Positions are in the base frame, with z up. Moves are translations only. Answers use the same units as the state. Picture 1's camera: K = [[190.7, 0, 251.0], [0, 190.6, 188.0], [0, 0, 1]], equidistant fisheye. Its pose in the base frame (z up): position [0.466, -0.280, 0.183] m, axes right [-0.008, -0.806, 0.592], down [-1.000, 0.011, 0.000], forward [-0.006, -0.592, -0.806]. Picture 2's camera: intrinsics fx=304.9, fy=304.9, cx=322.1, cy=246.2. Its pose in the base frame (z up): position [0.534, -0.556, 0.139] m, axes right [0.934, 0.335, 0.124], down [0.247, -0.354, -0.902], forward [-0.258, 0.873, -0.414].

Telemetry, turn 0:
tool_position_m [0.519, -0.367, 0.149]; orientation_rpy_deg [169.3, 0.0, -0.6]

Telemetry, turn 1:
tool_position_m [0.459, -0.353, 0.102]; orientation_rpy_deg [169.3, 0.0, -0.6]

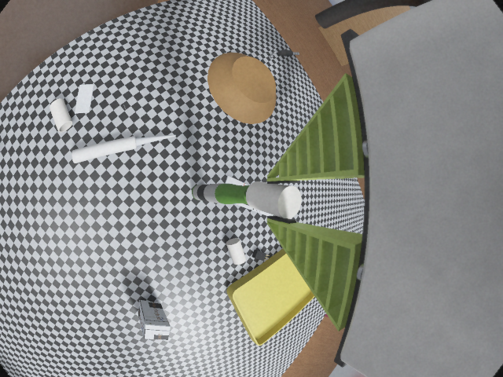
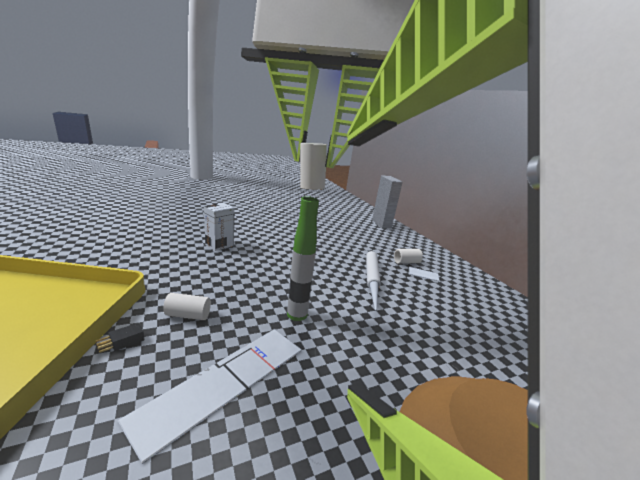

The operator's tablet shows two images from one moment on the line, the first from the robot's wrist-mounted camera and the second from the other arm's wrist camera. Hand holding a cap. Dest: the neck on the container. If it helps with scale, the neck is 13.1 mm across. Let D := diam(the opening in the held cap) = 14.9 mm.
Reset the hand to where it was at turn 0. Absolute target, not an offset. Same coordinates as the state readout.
[0.519, -0.367, 0.149]
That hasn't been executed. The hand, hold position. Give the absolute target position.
[0.459, -0.353, 0.102]
